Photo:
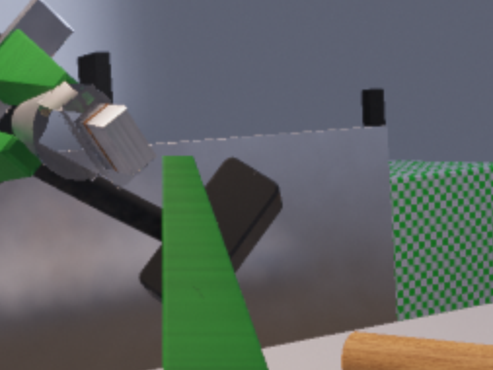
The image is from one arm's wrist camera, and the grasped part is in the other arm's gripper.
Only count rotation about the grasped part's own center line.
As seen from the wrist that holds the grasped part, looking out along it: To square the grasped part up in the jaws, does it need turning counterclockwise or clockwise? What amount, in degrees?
13° clockwise
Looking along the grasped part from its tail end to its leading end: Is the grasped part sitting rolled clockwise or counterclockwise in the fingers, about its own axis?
counterclockwise
